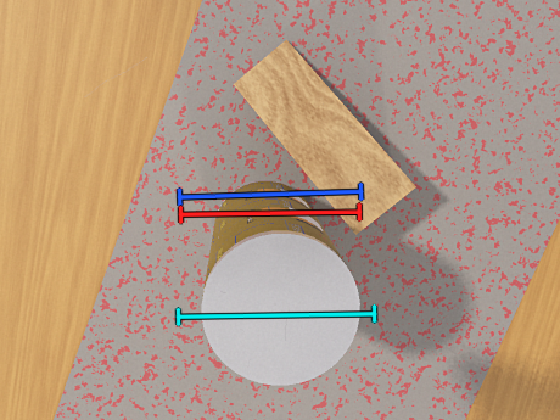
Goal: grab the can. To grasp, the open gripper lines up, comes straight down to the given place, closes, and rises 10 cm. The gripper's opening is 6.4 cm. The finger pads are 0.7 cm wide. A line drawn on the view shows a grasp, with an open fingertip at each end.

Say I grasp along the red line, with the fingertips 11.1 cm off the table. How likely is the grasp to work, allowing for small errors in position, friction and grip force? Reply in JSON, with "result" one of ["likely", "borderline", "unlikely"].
{"result": "unlikely"}
